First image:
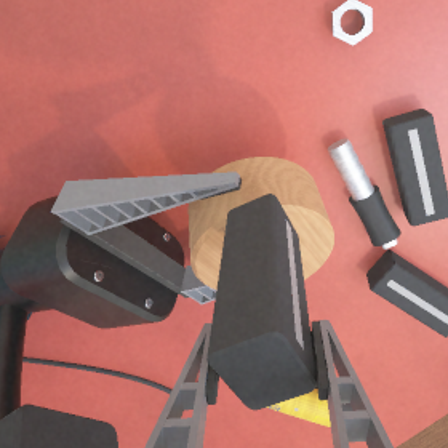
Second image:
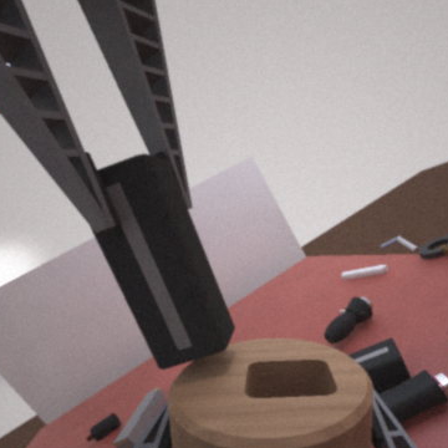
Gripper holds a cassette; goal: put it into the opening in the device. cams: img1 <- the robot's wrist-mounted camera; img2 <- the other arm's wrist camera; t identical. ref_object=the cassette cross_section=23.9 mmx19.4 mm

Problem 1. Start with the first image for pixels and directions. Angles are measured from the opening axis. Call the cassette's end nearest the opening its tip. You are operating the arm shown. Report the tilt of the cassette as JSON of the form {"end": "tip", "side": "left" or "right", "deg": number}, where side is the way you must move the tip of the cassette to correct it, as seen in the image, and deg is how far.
{"end": "tip", "side": "left", "deg": 7}

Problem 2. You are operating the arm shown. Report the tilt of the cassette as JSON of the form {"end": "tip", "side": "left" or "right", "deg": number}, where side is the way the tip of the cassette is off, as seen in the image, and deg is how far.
{"end": "tip", "side": "right", "deg": 7}

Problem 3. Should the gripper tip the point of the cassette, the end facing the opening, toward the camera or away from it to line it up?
Toward the camera

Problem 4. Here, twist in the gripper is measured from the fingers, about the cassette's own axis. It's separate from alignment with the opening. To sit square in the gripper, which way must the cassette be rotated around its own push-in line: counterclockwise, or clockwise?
It must be rotated clockwise, by 26 degrees.

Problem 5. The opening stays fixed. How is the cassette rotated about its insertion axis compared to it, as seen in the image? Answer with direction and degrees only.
clockwise 4 degrees

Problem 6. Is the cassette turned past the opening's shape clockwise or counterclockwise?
clockwise

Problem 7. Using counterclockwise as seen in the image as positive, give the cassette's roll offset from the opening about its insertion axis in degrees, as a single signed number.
-4

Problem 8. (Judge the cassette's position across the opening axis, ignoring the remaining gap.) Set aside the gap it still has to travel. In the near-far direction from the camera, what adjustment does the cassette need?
Move it farther from the camera.

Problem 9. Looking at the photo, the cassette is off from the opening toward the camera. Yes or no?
Yes
